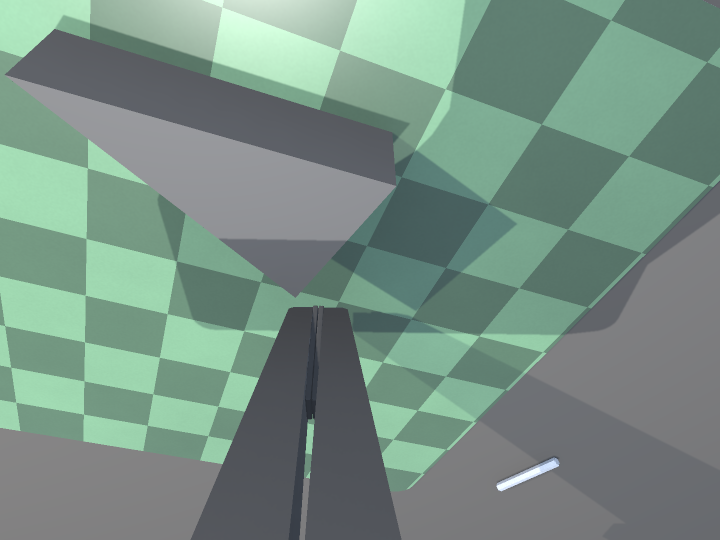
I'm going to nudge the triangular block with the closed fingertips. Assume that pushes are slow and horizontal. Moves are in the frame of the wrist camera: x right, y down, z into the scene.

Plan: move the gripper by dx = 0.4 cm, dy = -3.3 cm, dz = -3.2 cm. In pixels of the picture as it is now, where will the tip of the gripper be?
(323, 188)

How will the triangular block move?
It slides, and turns counterclockwise by about 20° (seen from above).
